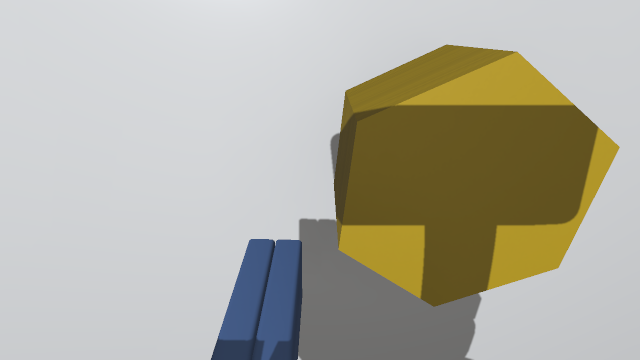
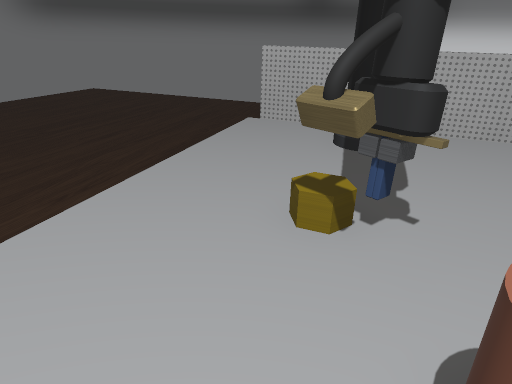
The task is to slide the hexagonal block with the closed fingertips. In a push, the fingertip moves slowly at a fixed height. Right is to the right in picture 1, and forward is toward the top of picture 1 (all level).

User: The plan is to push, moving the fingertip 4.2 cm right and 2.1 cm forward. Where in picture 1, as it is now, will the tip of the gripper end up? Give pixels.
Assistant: (460, 195)

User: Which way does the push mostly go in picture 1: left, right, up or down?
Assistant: right

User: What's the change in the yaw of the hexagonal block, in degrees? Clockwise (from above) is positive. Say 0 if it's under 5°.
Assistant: 0
